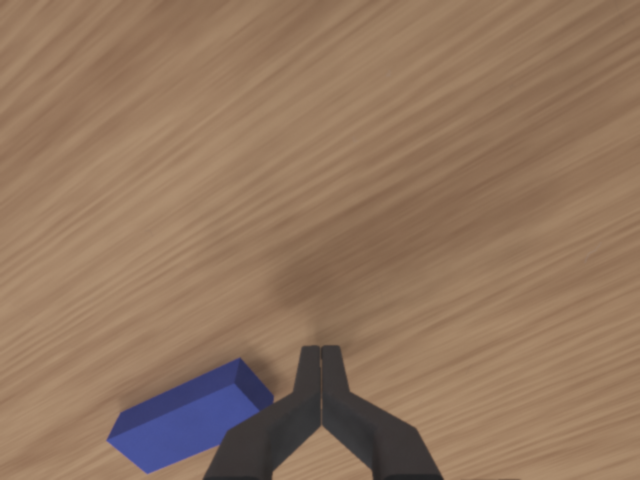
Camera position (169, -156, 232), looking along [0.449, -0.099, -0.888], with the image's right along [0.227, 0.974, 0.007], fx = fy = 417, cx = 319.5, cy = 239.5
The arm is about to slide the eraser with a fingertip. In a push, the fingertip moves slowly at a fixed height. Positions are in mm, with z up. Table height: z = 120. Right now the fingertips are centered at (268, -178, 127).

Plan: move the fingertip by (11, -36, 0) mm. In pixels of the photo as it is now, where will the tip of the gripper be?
(229, 403)

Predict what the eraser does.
It slides along with almost no turn.

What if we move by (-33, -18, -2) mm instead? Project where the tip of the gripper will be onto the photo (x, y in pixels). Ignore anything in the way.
(240, 290)
